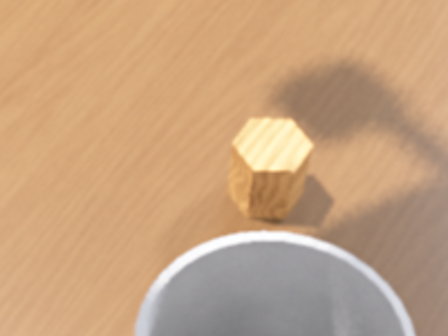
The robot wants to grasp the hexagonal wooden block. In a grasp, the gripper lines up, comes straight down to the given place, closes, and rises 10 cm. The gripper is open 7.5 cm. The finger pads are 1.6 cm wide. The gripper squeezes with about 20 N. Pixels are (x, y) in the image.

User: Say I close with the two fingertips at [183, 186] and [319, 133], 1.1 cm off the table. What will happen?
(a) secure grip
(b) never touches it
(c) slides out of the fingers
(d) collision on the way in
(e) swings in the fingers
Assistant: a
